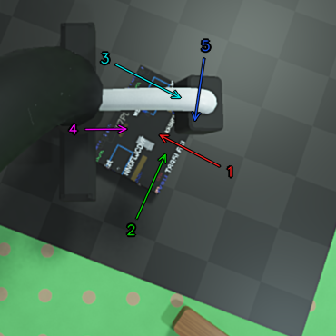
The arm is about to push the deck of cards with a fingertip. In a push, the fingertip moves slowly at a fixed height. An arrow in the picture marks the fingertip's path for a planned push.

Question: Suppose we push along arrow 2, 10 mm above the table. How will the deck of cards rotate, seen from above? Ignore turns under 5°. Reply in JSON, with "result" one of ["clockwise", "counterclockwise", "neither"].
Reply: {"result": "counterclockwise"}

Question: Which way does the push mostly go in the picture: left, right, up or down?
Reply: up

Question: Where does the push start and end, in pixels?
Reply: From (136, 218) to (165, 154)
